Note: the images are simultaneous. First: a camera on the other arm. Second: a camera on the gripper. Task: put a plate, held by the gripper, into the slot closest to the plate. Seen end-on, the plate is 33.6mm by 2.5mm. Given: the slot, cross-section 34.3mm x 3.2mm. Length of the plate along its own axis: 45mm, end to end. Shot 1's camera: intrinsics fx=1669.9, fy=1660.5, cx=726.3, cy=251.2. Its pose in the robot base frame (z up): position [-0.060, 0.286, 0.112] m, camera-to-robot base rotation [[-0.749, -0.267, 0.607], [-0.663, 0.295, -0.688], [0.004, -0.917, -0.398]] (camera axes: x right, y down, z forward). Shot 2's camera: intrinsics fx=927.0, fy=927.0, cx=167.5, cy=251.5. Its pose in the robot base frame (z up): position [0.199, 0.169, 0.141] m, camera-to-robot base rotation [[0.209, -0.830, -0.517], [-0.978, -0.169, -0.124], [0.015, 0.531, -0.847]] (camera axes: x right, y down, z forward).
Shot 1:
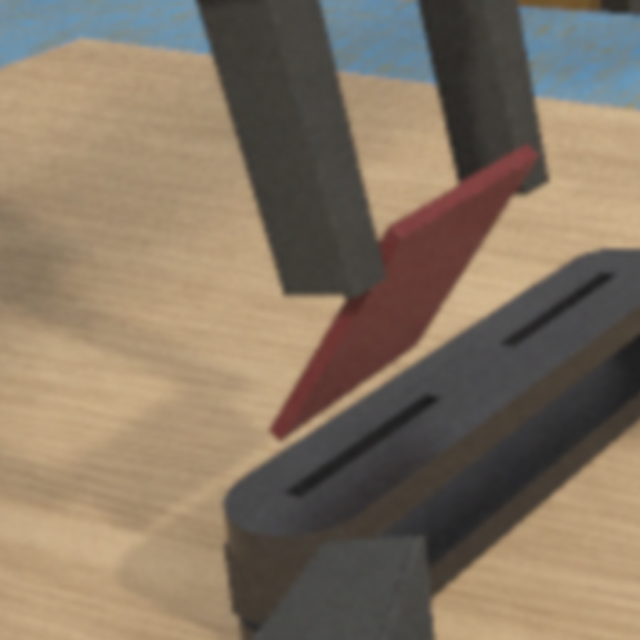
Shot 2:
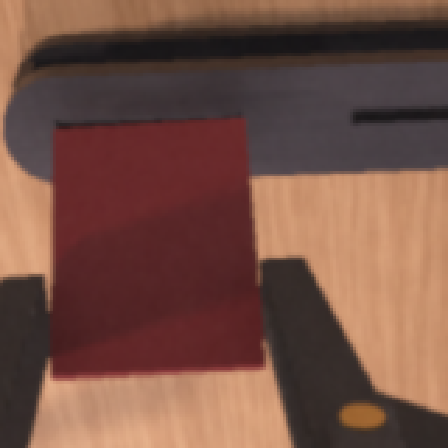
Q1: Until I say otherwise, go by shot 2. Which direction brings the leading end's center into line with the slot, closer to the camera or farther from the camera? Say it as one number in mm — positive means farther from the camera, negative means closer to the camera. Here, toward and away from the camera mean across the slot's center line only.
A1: 3
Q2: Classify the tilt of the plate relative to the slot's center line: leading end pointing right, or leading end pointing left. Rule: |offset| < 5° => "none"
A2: none
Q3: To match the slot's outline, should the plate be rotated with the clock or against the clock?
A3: with
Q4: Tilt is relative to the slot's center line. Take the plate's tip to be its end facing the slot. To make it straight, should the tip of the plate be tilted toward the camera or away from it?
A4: The tip should be tilted 33.9° away from the camera.
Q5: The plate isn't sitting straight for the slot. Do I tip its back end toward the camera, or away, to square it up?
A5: Toward
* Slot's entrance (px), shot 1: x=367, y=442
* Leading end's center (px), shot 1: x=345, y=387
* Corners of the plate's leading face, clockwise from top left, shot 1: x=267, y=431, x=405, y=336, x=416, y=346, x=279, y=443
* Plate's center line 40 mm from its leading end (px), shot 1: x=454, y=211
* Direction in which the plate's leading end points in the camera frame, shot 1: [-0.50, 0.66, 0.56]
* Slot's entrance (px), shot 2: x=148, y=124
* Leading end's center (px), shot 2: x=149, y=126
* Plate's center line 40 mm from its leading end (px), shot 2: x=157, y=343
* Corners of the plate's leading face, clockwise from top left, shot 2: x=53, y=128, x=245, y=116, x=245, y=124, x=55, y=136
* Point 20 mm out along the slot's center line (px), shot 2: x=147, y=174
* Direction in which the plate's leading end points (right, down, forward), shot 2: [-0.04, -0.91, 0.41]
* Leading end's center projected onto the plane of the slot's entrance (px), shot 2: x=149, y=106
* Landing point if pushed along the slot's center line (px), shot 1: x=350, y=436
